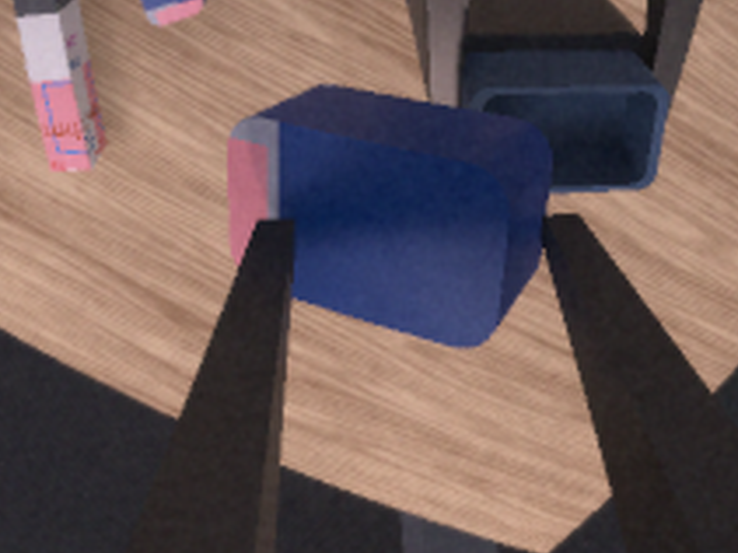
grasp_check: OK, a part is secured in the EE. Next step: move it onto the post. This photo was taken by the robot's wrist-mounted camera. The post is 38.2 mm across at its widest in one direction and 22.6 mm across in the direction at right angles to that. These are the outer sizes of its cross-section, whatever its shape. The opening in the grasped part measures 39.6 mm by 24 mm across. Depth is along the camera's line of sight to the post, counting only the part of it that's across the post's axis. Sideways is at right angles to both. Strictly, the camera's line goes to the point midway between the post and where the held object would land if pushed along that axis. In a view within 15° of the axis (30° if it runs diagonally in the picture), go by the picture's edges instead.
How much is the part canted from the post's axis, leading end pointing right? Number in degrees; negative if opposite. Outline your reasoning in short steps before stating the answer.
Leading end at [416, 183]
20 mm back along its center line: [357, 231]
If it were straight, that would be at [426, 254]
The difference has a component of 58.0 px left
At about 7.04 px/mm, that's 58.0 / 7.04 = 8.2 mm
Its back end leans asin(8.2 / 20) = 24° that way, so its leading end points right
Answer: 24

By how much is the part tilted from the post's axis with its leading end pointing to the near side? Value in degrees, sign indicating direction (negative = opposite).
-18

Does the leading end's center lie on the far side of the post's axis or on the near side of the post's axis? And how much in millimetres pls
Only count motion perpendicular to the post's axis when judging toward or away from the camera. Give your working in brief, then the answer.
Leading end at [416, 183], post at [568, 141]
Gap along the axis ≈ 18.7 mm
Pushed straight on, it lands at [408, 131]
Its miss has a component of 62.4 px to the near side
Scale that way ≈ 4.76 px/mm
Offset = 62.4 / 4.76 = 13.1 mm
Answer: near side, 13.1 mm
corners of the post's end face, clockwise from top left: [471, 87], [671, 84], [654, 189], [464, 196]
